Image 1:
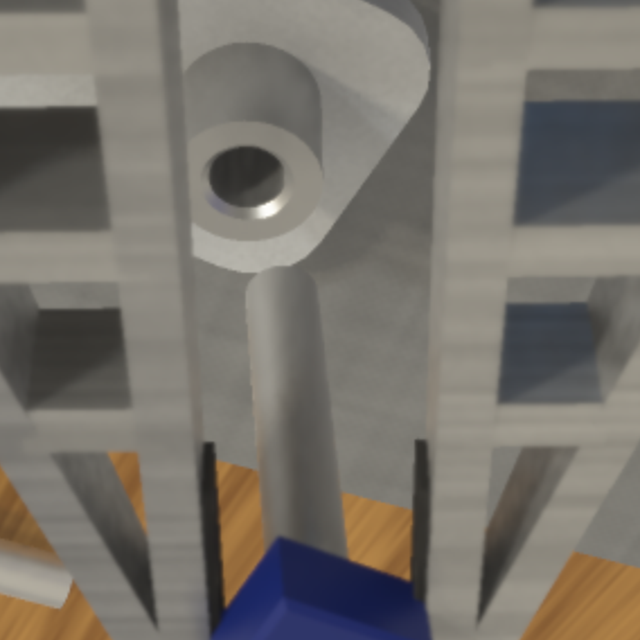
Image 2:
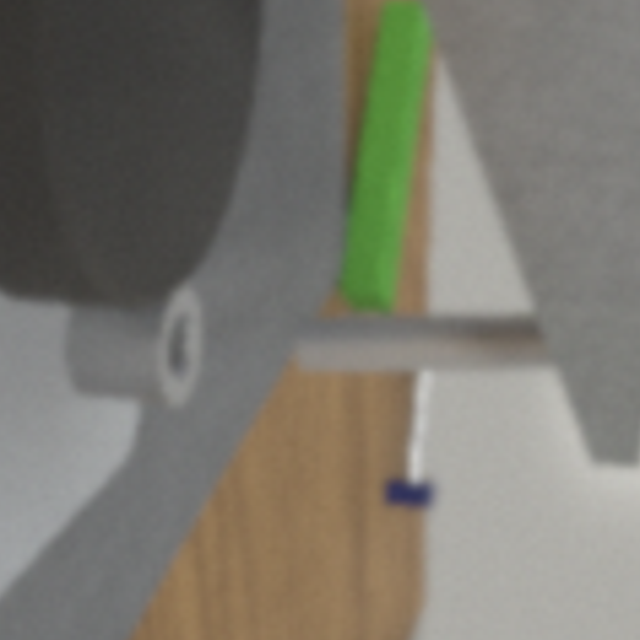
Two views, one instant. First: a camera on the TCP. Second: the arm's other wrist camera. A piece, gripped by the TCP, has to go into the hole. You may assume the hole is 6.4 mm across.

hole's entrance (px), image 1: [247, 182]
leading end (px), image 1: [281, 295]
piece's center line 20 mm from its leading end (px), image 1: [297, 465]
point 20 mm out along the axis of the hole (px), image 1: [243, 351]
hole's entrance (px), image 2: [181, 346]
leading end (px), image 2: [302, 344]
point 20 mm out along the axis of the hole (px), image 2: [367, 363]
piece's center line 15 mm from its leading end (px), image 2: [444, 342]
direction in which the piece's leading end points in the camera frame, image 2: [-1.00, 0.02, 0.03]
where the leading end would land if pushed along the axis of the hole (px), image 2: [191, 334]
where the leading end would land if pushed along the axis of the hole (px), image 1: [282, 194]
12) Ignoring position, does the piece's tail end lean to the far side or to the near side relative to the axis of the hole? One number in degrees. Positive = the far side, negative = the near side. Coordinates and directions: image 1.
-4.7
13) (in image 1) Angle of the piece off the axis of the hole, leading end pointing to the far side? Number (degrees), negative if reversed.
4.7
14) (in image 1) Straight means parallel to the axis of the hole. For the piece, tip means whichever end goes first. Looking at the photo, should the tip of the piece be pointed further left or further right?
It should be pointed further right.
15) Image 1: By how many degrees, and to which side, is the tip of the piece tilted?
3.3° to the left
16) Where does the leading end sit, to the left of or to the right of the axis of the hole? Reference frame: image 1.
right
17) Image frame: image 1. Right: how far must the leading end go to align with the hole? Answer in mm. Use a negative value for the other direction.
-3
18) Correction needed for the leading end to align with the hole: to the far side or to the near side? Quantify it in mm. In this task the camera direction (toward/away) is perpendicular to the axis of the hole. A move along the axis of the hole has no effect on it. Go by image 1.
1 mm to the near side
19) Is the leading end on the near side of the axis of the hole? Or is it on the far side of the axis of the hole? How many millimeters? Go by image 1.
1 mm to the far side
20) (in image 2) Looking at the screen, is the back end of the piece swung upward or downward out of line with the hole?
upward
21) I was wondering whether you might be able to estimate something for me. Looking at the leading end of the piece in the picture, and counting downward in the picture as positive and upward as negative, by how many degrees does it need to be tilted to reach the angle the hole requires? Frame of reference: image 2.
-5.6°
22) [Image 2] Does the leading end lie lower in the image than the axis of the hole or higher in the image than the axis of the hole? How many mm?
1 mm higher
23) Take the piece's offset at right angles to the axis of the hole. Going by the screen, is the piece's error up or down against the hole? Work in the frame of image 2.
The error is up on the screen.
